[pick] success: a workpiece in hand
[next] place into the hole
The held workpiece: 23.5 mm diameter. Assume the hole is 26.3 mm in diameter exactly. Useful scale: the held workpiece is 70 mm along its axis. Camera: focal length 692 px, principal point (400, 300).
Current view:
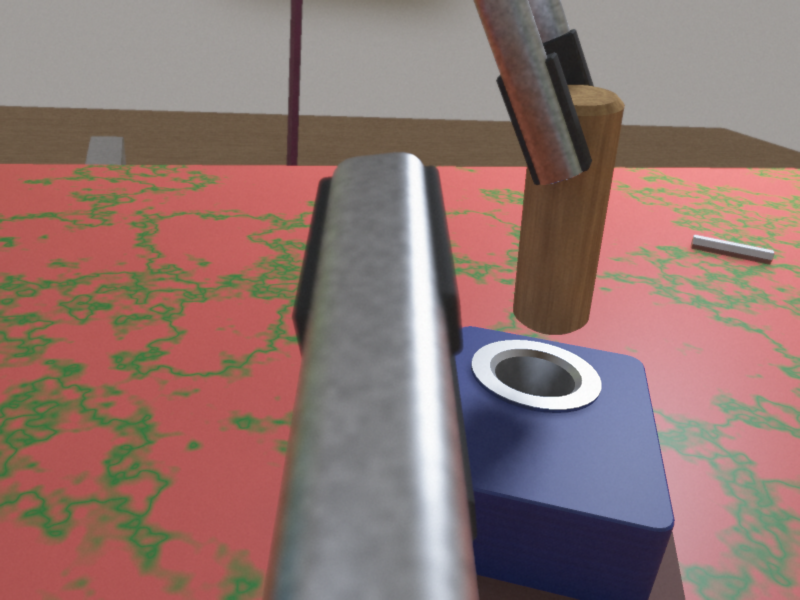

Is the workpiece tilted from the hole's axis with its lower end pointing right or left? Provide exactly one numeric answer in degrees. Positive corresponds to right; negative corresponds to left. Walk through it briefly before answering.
Lower end at (550, 317)
50 mm back along its center line: (569, 166)
If it were straight, that would be at (583, 160)
The difference has a component of 11.9 px left
At about 3.66 px/mm, that's 11.9 / 3.66 = 3.3 mm
Its top leans asin(3.3 / 50) = 4° that way, so its lower end points right
Answer: 4
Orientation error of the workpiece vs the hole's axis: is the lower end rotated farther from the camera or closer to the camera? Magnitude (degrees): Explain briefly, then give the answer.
If it were straight, the workpiece would be seen about 65° from end-on
It's seen about 57° from end-on
Its top leans 65 - 57 = 8° closer to the camera, so its lower end points farther from the camera
Answer: 8° farther
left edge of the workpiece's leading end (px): (519, 312)
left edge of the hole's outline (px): (496, 362)
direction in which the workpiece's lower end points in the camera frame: [0.01, 0.85, 0.53]
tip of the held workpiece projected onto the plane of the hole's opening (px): (538, 372)
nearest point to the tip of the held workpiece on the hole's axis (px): (547, 316)
